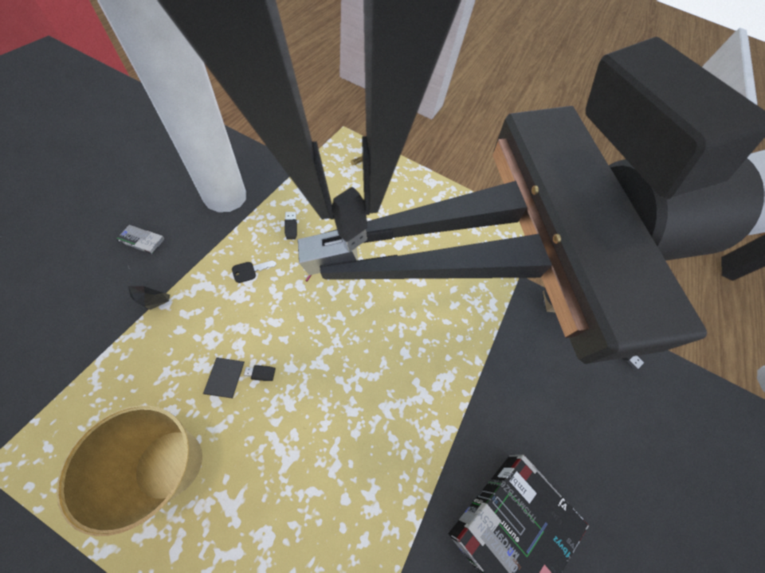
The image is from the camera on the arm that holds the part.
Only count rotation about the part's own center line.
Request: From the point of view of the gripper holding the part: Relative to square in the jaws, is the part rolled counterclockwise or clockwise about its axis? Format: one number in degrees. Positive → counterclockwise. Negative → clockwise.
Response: +31

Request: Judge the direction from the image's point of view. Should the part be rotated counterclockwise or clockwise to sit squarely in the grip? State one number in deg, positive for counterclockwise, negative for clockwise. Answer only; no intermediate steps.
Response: -31

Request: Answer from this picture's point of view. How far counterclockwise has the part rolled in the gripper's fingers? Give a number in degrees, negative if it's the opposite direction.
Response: +31
